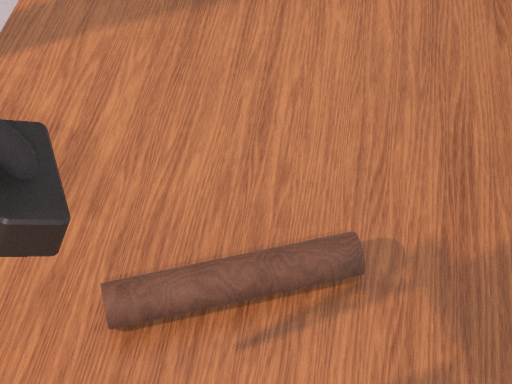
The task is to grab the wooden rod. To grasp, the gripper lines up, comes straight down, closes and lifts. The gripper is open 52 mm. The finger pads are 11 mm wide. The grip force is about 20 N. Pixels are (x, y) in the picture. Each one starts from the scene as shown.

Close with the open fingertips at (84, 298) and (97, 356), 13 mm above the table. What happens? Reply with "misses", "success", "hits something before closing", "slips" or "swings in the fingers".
misses

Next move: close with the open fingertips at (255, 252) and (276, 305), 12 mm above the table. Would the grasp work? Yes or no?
Yes

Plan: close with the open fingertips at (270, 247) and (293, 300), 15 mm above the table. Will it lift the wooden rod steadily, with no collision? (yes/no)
yes

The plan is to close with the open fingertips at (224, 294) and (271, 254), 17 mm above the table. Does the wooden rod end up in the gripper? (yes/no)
no

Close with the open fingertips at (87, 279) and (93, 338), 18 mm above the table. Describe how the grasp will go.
The fingers miss it, and close on air.

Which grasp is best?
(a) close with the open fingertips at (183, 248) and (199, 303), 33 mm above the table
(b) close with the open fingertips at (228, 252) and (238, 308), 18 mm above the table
(b)

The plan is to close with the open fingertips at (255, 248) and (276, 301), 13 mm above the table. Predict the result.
It's held firmly, and lifts cleanly.

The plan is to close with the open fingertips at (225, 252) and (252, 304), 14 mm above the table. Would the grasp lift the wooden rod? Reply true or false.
true

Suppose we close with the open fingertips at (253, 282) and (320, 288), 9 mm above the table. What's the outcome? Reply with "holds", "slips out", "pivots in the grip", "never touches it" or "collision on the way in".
collision on the way in

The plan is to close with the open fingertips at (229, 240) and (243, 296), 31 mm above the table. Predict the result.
It slips out of the fingers as they lift.

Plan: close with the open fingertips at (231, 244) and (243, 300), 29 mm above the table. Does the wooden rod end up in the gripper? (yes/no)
no

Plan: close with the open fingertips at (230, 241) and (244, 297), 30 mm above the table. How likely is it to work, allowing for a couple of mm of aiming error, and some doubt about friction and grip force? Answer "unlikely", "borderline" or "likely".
unlikely
